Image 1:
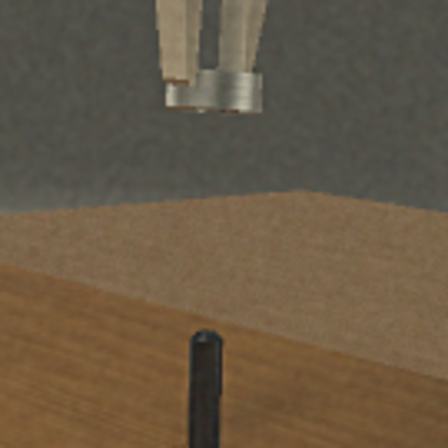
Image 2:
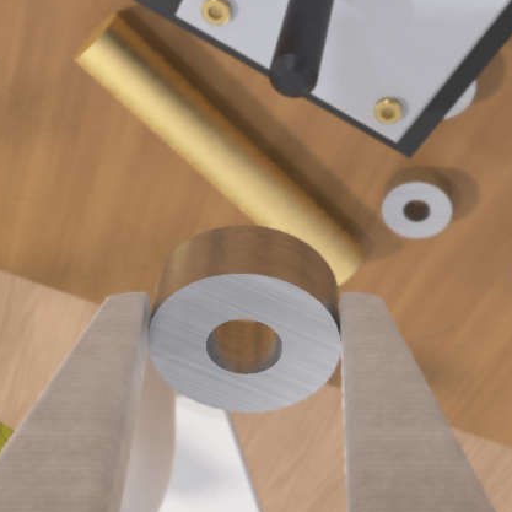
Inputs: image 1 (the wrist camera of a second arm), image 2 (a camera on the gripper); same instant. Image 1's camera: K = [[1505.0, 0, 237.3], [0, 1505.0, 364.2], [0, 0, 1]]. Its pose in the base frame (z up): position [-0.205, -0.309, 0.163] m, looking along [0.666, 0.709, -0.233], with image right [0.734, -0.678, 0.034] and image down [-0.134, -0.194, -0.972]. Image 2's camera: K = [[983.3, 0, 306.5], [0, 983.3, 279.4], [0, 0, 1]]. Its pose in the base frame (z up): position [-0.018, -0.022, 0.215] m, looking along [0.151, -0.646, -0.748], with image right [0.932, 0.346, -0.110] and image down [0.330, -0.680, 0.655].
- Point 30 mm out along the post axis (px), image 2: [258, 218]
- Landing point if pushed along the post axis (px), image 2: [298, 78]
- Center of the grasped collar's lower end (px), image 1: [212, 111]
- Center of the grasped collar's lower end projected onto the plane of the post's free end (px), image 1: [206, 330]
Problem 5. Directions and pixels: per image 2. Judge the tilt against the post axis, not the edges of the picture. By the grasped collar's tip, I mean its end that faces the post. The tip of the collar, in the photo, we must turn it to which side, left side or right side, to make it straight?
right
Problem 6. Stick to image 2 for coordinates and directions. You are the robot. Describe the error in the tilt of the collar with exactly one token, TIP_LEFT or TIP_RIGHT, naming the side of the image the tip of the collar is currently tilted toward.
TIP_LEFT
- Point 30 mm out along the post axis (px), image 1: [211, 181]
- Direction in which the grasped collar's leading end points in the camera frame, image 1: [-0.07, 0.99, 0.13]
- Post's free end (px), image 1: [206, 331]
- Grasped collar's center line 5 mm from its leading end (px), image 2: [245, 329]
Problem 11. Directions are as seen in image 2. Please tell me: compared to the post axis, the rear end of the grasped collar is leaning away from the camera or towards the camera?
Towards
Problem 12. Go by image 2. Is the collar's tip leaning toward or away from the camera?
It's leaning away from the camera.
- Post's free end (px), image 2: [291, 82]
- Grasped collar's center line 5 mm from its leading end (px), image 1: [214, 85]
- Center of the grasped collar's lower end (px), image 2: [248, 295]
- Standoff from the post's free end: 43.4 mm
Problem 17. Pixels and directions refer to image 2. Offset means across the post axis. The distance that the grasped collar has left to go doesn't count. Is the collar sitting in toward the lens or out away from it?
in
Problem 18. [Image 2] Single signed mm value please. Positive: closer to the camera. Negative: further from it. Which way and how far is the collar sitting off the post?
0.8
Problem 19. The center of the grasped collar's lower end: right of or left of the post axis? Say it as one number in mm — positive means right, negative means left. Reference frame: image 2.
0.8
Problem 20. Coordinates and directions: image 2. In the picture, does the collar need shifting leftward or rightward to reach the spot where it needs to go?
It needs shifting leftward.
